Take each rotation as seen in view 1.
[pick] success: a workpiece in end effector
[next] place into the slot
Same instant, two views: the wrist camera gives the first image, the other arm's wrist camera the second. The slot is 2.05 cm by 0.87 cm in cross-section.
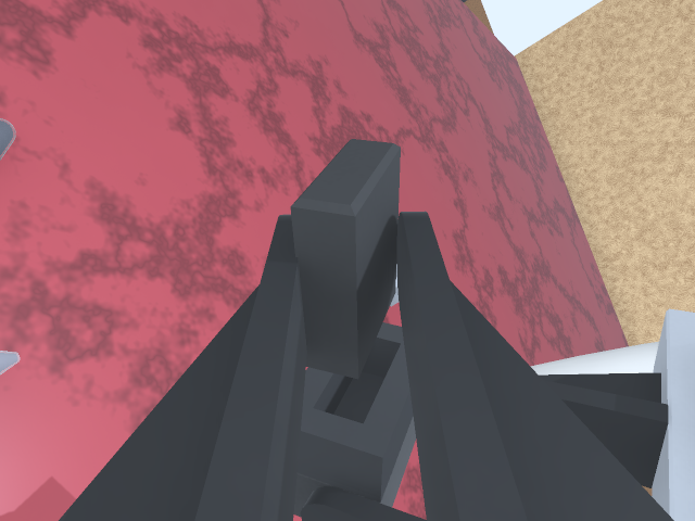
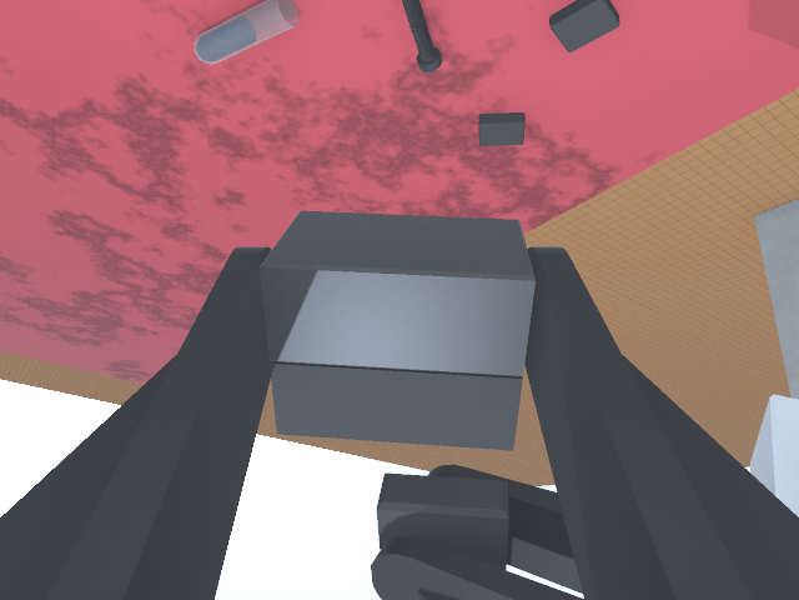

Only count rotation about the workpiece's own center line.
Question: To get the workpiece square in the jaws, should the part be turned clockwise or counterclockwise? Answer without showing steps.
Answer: counterclockwise
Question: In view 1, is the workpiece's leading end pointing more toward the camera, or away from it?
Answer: away
